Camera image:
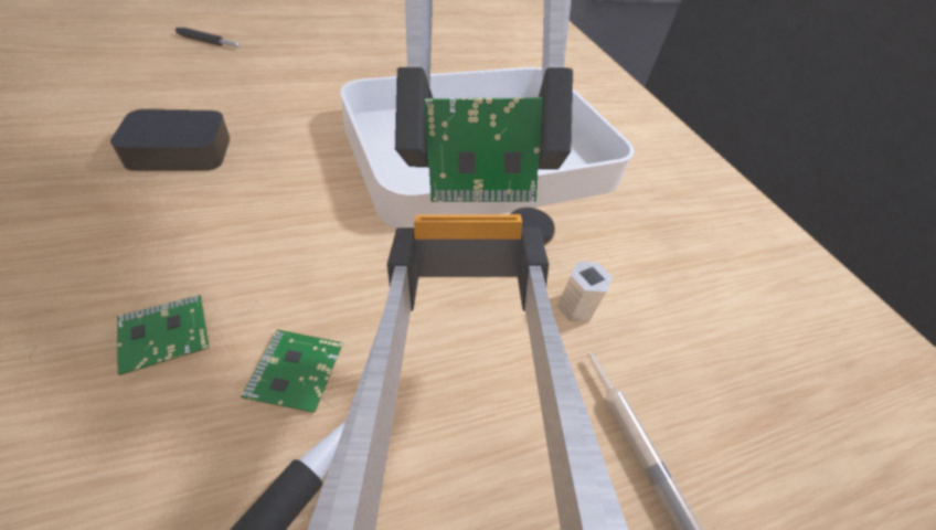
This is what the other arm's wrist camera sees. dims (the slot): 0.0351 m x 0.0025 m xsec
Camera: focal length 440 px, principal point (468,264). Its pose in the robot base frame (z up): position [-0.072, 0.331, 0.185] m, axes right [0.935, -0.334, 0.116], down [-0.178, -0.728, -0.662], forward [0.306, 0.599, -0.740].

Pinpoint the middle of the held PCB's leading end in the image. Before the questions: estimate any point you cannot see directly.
(483,201)

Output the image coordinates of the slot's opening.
(467,218)

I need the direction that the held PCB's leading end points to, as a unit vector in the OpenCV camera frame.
[0.02, 0.87, 0.49]

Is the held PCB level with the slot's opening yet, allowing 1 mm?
no

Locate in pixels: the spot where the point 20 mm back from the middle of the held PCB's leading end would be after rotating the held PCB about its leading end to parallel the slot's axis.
(484,139)

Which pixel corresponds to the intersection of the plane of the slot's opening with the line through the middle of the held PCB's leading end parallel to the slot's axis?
(482,234)

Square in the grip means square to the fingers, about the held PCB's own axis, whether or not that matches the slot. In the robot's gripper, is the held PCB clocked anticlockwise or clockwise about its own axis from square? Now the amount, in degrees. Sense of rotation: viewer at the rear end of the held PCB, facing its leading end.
0°

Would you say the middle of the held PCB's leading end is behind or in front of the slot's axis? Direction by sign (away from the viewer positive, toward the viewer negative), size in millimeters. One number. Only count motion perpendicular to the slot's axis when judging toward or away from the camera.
-13.8

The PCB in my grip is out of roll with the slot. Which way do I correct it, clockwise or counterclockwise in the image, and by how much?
Counterclockwise, by 3°.

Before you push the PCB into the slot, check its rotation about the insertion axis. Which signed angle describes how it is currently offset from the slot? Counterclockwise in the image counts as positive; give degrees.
-3°

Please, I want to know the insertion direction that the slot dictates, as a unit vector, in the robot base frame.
[0.00, -0.33, -0.94]

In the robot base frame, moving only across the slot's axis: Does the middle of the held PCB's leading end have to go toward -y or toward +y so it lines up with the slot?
+y

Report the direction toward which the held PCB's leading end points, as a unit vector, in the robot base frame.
[0.02, -0.34, -0.94]

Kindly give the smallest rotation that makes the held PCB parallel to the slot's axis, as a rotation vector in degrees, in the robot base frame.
[1, 1, 0]

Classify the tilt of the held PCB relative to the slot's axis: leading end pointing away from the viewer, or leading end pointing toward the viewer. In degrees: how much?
0°
